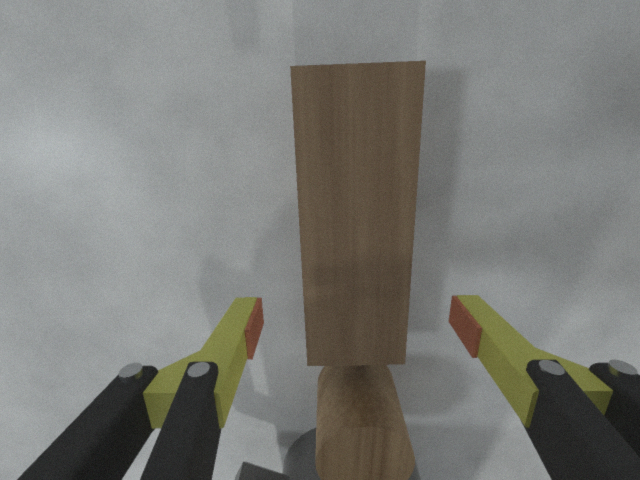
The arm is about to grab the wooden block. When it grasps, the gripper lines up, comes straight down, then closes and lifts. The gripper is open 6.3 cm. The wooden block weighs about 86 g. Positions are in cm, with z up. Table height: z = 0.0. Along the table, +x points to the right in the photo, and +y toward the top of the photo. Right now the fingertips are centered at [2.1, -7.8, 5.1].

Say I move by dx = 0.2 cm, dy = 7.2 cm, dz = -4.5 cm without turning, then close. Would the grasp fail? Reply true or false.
false

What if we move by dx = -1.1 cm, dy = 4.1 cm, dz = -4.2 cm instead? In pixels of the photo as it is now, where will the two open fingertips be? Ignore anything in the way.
[250, 171] and [398, 168]

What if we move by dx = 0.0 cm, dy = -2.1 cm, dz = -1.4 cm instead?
[272, 337] and [429, 336]

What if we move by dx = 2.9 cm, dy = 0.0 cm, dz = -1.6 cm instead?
[345, 287] and [509, 286]

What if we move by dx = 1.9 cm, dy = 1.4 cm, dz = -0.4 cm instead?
[319, 267] and [509, 264]
